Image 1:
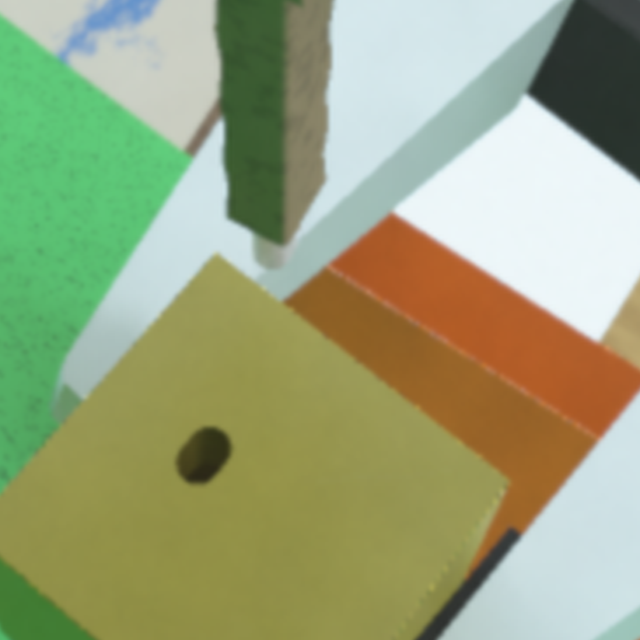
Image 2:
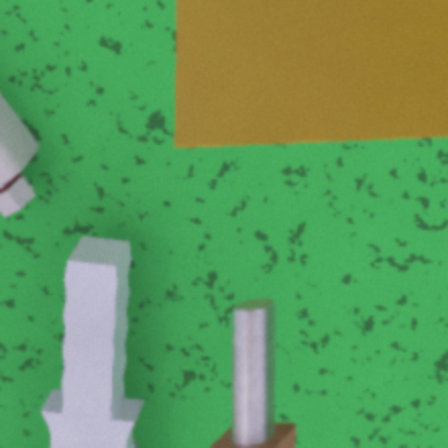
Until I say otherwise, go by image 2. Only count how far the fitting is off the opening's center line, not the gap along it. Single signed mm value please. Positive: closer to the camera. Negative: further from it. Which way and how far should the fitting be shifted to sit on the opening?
-11.5
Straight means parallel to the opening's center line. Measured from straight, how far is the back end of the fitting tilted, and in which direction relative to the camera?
3°, away from the camera
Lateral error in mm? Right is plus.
-5.5 mm
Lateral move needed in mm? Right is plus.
5.5 mm
